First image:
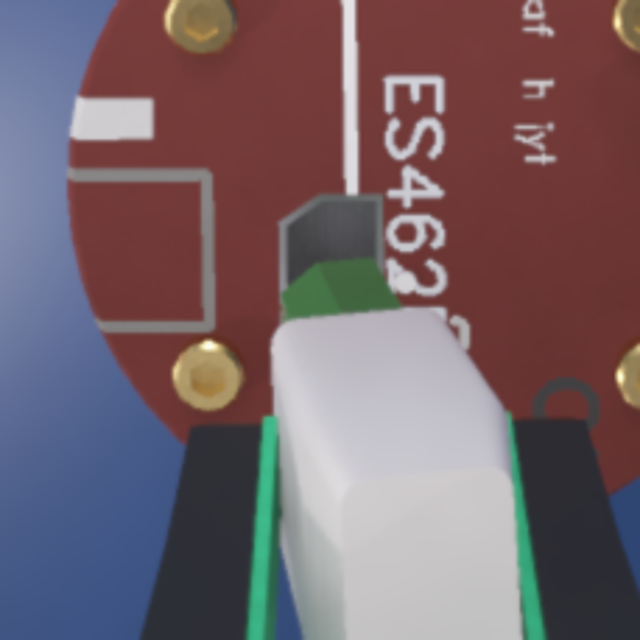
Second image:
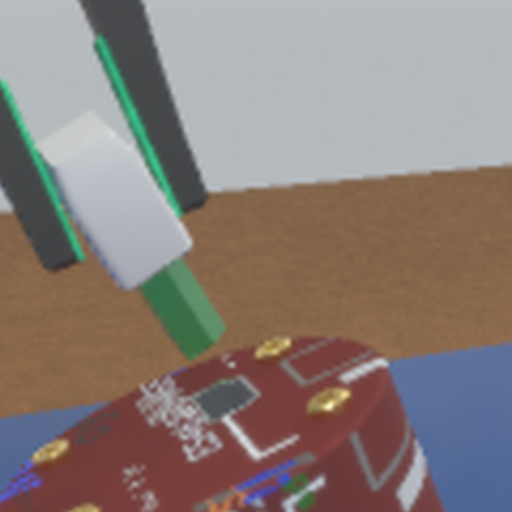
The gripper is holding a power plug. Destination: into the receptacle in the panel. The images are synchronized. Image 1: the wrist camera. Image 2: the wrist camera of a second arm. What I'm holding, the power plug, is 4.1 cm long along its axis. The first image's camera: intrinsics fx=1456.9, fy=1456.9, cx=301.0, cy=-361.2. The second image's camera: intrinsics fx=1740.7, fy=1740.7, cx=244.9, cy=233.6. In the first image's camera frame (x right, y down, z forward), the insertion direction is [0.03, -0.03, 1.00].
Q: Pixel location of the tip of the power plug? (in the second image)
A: (197, 332)
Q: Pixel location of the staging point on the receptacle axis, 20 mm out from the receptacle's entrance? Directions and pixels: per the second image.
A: (181, 295)
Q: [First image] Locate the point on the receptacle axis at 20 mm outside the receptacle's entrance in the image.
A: (329, 393)
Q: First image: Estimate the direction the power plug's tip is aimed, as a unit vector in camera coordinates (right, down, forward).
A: [-0.13, 0.12, 0.98]
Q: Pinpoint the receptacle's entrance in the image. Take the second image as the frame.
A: (225, 398)
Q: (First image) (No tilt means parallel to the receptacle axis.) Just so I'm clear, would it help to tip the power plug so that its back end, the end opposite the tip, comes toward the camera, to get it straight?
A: No
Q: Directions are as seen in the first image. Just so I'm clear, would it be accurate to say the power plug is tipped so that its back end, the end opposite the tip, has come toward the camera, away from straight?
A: Yes
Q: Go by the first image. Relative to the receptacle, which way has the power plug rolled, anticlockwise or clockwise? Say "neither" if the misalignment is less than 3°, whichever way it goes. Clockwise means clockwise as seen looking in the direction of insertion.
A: neither
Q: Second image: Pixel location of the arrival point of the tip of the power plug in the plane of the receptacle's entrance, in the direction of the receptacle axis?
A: (225, 398)
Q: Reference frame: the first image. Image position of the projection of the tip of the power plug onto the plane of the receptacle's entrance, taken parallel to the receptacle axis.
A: (331, 282)
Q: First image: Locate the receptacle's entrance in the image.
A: (331, 281)
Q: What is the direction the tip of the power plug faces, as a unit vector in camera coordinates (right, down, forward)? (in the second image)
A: [0.47, 0.78, 0.41]
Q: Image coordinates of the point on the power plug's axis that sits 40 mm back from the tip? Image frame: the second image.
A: (76, 144)
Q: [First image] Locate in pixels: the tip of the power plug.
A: (330, 351)
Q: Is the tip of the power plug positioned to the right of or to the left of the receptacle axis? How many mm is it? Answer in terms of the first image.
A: 0 mm
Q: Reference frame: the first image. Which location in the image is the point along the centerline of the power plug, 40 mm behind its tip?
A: (427, 582)
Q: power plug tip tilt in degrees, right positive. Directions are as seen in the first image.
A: -9
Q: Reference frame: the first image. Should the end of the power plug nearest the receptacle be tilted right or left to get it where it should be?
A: right
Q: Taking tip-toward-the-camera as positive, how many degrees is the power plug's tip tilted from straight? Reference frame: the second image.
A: -10 degrees
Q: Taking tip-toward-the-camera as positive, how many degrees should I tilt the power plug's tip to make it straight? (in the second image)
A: 10 degrees
